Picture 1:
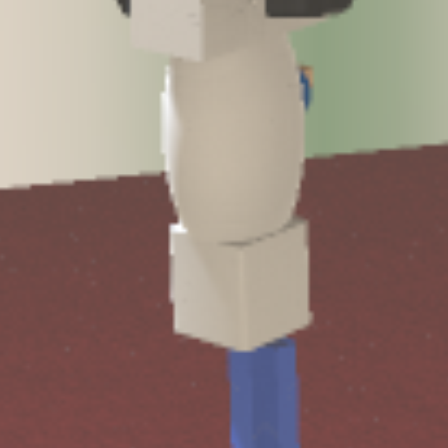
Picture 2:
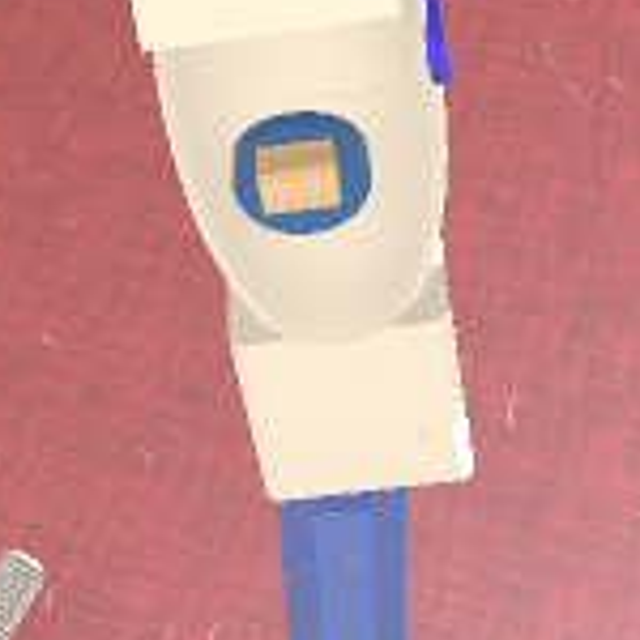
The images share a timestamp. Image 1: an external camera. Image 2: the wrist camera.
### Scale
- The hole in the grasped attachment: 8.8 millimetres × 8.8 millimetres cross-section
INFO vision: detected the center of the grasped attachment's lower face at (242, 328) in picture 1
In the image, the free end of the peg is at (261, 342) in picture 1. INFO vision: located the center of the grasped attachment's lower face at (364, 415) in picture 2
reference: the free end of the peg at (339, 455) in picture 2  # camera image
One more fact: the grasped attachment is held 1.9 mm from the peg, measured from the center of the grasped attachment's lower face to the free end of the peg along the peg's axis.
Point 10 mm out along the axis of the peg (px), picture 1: (259, 264)
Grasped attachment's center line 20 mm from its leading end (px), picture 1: (236, 177)
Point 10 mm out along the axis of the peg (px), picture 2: (335, 360)
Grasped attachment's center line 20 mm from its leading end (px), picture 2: (318, 179)
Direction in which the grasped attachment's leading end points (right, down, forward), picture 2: [0.18, 0.80, 0.57]
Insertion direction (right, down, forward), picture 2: [0.07, 0.73, 0.68]
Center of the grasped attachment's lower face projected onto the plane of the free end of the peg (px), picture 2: (364, 432)
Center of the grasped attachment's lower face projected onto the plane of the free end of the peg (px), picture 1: (242, 342)
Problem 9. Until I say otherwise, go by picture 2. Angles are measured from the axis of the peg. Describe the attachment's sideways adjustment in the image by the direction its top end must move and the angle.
Right, 7°
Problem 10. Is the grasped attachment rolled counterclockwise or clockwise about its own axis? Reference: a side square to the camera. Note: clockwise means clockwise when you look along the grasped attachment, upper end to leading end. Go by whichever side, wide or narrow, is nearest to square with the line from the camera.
Clockwise
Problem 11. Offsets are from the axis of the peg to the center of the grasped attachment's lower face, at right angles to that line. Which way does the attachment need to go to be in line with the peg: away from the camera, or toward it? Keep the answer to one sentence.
It needs to go toward the camera.
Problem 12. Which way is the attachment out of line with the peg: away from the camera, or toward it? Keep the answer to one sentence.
It is out of line away from the camera.
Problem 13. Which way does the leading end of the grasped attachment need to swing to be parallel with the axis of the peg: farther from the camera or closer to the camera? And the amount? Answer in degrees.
7 degrees farther
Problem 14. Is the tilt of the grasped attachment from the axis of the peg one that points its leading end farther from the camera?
No
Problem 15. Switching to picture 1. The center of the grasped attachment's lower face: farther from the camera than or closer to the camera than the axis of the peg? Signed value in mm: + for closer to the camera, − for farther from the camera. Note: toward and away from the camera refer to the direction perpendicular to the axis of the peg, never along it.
0.0
